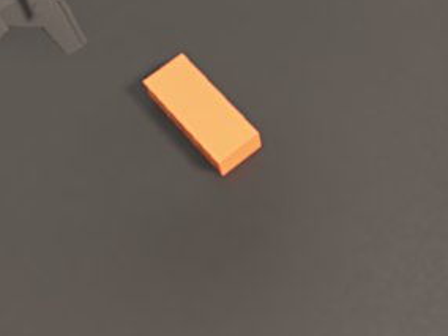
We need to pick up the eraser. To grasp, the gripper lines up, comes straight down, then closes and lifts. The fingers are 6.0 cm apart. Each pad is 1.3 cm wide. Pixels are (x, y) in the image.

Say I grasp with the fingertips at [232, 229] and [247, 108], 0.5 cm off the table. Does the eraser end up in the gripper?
No.
